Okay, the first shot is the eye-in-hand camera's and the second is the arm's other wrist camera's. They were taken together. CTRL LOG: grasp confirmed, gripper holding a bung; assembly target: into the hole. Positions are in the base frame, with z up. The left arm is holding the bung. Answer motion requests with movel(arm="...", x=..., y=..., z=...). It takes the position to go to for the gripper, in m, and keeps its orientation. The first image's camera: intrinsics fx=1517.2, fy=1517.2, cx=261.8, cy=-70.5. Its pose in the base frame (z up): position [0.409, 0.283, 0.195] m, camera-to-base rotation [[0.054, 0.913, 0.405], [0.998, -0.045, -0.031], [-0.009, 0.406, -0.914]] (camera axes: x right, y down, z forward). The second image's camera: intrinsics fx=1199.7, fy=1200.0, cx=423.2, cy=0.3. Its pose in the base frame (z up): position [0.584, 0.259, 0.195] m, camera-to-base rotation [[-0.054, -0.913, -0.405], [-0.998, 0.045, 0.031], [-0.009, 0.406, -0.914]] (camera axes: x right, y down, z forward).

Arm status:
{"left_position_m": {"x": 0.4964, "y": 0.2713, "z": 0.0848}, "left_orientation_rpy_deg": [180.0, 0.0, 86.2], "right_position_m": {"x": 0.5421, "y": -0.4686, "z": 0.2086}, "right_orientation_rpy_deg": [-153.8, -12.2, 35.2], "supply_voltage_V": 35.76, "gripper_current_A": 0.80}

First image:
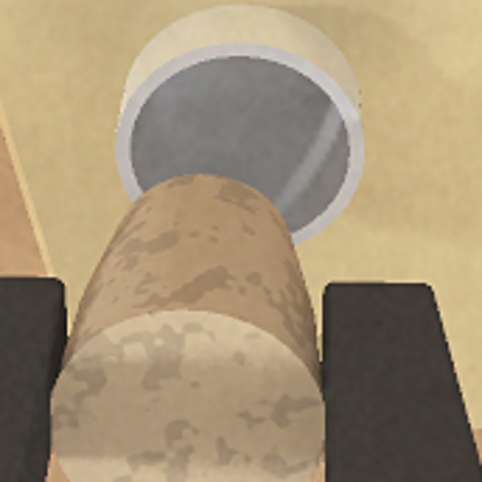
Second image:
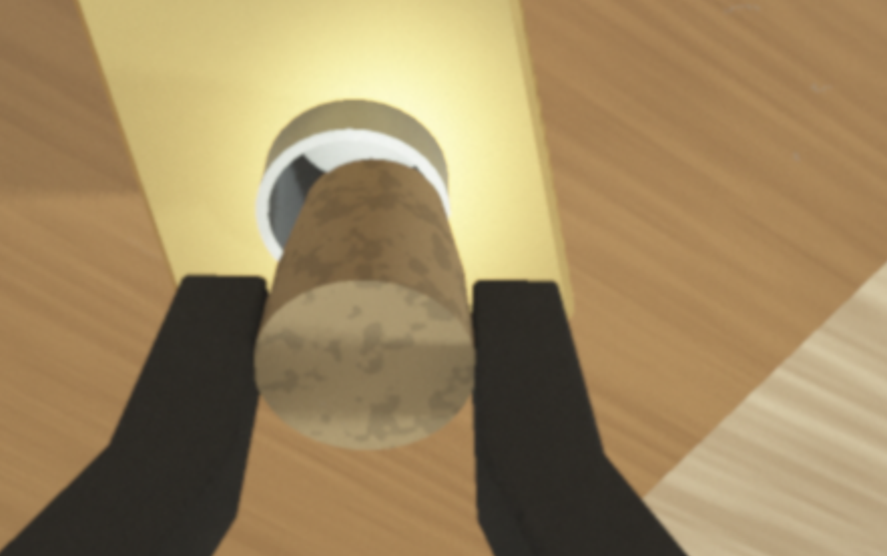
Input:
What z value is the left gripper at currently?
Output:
0.0848
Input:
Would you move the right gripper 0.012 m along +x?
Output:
movel(arm="right", x=0.5541, y=-0.4686, z=0.2086)
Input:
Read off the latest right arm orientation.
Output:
[-153.8, -12.2, 35.2]
